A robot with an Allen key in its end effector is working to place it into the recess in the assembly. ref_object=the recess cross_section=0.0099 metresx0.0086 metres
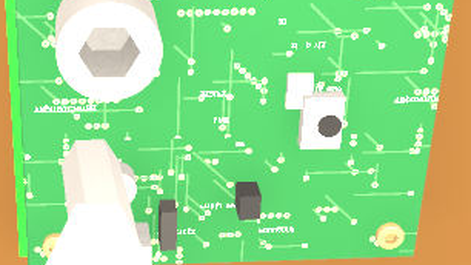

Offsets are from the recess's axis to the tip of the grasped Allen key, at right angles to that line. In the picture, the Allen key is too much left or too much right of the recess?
Too much left

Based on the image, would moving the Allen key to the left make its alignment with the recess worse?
Yes

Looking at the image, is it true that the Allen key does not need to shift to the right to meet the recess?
No

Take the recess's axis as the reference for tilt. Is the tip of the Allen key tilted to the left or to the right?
The tip is tilted to the left.

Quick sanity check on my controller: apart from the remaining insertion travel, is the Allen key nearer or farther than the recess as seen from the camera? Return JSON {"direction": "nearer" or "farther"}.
{"direction": "farther"}

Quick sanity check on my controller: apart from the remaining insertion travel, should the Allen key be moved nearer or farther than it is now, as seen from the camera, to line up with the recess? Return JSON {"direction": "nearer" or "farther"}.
{"direction": "nearer"}

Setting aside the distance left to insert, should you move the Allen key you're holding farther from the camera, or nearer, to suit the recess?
Nearer

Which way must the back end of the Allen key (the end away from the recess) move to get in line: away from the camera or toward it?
Away from the camera
